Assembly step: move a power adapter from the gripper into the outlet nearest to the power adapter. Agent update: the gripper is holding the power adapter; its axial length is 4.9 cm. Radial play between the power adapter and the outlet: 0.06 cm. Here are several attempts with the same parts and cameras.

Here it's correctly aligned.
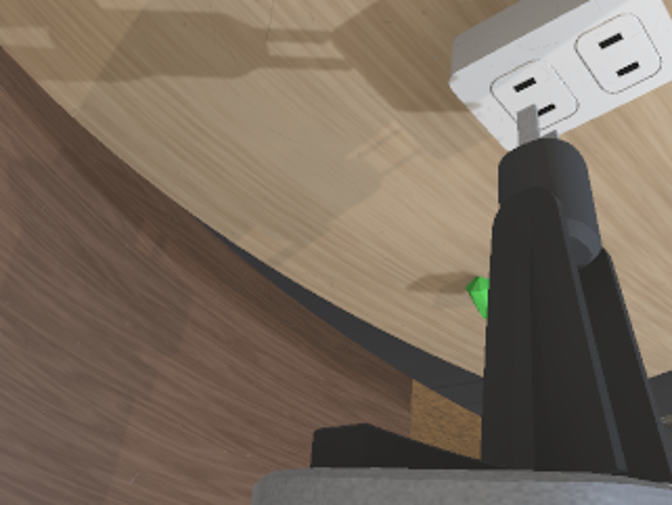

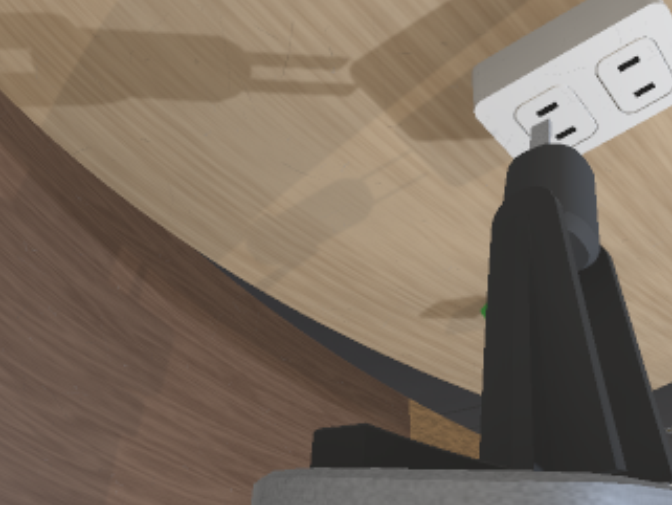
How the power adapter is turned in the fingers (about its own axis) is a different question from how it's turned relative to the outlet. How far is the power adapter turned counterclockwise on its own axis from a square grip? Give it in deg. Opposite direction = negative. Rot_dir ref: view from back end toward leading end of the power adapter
1
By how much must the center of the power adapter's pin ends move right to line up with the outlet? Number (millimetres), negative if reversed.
2.8
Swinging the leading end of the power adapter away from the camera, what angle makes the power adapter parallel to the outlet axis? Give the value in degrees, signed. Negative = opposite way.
-9
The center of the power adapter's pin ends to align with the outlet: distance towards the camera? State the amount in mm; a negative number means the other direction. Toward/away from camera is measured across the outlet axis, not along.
-3.8
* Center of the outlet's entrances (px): (556, 121)
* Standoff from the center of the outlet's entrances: 11.6 mm

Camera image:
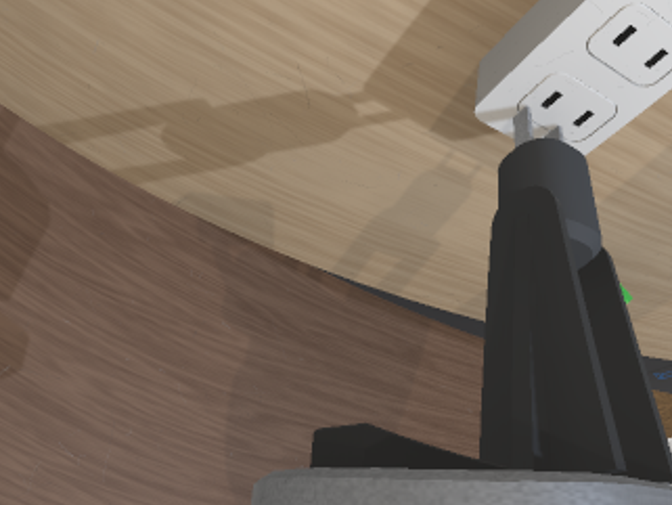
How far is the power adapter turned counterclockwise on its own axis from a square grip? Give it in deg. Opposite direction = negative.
18
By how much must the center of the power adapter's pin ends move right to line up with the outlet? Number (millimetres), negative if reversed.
9.2
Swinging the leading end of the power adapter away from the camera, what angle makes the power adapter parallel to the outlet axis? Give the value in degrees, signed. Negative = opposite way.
-4
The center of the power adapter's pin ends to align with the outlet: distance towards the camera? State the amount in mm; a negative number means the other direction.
4.2
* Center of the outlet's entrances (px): (567, 109)
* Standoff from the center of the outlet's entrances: 0.4 mm

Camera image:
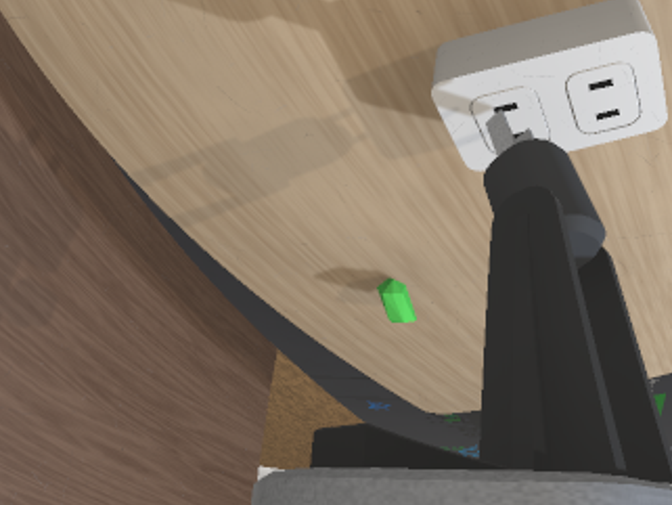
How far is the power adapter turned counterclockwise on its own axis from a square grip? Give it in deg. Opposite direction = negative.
11
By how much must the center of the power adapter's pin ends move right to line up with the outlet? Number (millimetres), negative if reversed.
1.0
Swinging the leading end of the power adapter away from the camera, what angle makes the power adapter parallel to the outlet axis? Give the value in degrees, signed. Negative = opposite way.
0
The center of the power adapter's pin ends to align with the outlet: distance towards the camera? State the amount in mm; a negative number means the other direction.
-5.3
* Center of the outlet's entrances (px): (511, 122)
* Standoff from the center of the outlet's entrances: 7.3 mm

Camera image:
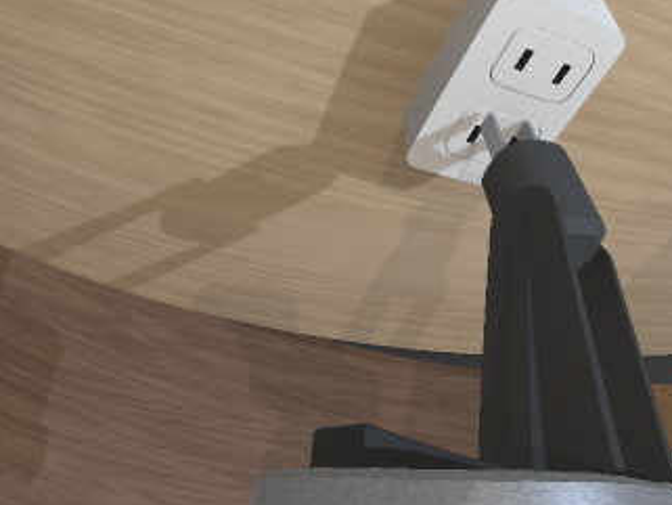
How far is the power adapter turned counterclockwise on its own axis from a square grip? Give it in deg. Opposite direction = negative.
29
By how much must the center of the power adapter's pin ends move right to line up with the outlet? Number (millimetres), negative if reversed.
-4.5
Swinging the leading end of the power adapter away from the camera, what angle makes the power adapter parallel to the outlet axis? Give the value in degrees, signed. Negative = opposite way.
1
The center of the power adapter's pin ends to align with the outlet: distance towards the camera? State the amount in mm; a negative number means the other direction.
-7.0
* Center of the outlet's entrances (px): (492, 140)
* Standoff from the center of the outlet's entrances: 1.2 mm

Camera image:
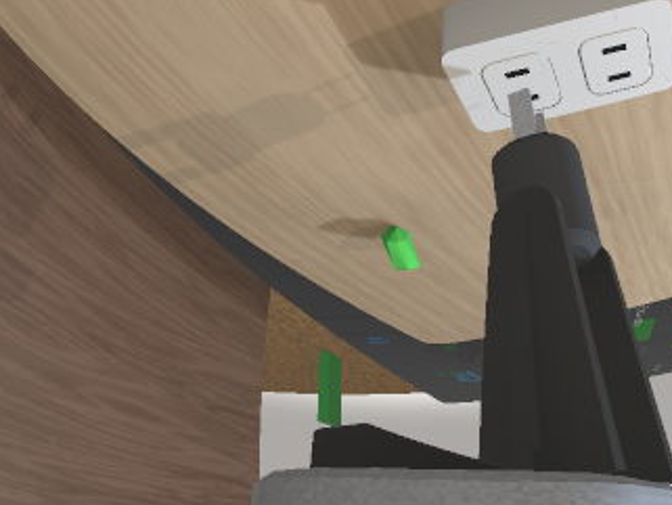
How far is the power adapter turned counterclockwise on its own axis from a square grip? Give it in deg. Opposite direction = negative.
-10
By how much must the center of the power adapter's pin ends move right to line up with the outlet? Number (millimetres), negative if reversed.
-0.4
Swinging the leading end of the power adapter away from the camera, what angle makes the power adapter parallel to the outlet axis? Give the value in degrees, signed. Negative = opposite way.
2
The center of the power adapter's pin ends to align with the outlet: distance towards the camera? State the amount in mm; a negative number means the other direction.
-4.8
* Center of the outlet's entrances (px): (522, 86)
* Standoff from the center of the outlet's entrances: 11.2 mm

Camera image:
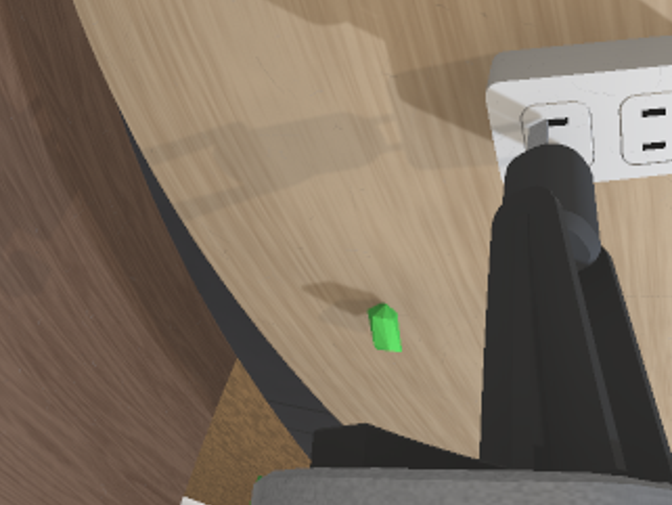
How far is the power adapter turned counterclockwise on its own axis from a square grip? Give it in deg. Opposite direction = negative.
0
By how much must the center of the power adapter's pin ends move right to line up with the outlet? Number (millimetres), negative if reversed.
2.9
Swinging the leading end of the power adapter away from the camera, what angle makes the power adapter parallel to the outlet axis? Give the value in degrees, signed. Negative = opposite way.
0
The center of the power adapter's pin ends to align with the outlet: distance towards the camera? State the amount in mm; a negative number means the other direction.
-0.8
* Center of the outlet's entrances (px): (558, 139)
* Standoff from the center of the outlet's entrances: 0.8 mm
